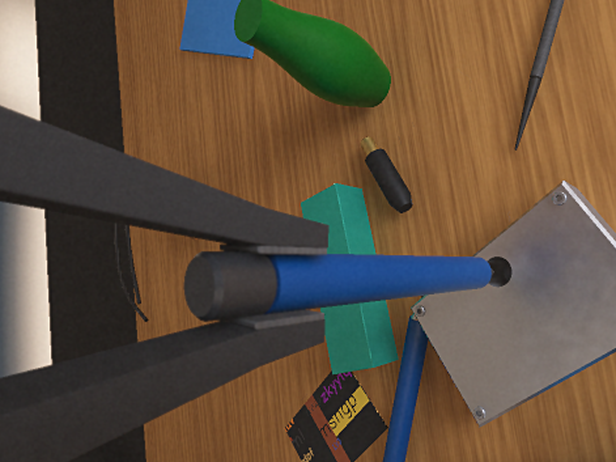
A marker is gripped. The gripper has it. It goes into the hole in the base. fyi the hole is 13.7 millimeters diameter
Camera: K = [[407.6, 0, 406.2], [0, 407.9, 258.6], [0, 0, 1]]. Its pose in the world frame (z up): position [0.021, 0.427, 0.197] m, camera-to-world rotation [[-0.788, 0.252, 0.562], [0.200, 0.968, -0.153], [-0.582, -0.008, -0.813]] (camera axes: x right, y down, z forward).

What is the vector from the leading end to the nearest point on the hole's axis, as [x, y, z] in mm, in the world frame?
[0.2, -0.1, 0.0]

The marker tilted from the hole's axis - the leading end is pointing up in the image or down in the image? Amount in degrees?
0°

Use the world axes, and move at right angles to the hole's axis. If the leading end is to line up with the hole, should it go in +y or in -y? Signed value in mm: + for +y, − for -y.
-0.1

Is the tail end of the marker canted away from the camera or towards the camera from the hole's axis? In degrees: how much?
0°

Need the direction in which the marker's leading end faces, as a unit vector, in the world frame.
[0.00, 0.00, -1.00]
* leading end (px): (493, 272)
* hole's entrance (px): (497, 271)
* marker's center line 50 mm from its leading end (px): (432, 275)
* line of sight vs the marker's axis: 24°
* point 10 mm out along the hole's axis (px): (487, 272)
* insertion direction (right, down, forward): [0.58, 0.01, 0.81]
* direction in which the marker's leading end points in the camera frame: [0.58, 0.01, 0.81]
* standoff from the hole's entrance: 4.9 mm
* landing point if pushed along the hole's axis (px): (497, 271)
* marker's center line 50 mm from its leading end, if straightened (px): (432, 274)
